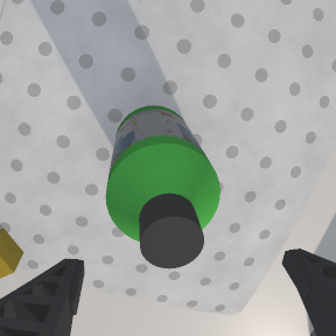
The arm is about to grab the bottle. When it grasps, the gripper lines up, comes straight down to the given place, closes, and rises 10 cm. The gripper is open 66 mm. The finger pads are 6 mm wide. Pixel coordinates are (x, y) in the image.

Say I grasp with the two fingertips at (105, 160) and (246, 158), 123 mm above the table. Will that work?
No
